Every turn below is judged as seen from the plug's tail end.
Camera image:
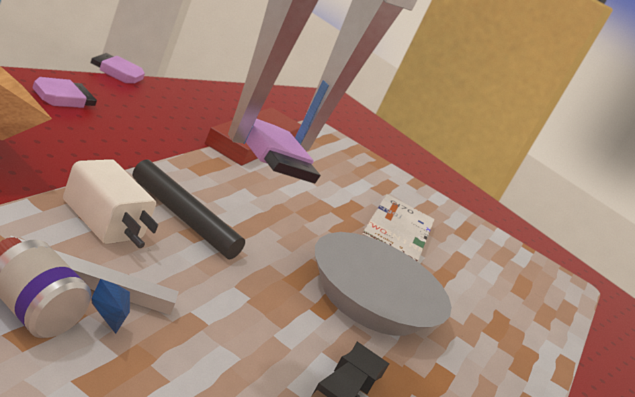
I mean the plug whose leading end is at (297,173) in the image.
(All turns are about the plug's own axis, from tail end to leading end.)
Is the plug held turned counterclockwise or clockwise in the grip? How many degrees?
10° counterclockwise

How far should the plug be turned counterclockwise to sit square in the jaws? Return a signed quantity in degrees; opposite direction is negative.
-10
